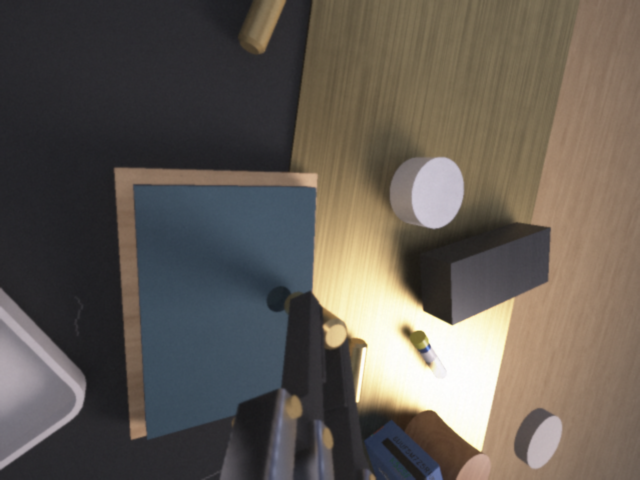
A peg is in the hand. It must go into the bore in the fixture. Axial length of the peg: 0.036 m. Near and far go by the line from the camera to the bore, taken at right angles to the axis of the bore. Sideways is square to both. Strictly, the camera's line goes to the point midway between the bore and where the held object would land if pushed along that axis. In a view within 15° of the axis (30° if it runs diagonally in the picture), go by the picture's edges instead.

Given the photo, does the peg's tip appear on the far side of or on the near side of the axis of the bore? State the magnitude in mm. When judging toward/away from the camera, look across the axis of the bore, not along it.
5.4 mm to the far side
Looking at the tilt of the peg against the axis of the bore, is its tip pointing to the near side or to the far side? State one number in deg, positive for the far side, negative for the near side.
1
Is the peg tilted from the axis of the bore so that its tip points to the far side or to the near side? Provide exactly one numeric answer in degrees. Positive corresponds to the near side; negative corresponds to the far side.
-1
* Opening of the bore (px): (279, 299)
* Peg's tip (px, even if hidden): (295, 303)
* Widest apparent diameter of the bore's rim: 28 px
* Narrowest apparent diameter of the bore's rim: 23 px
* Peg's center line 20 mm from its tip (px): (315, 319)
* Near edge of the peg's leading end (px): (288, 298)
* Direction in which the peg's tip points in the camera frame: [-0.45, -0.16, 0.88]
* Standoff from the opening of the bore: 3.9 mm
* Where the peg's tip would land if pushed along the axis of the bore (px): (291, 300)
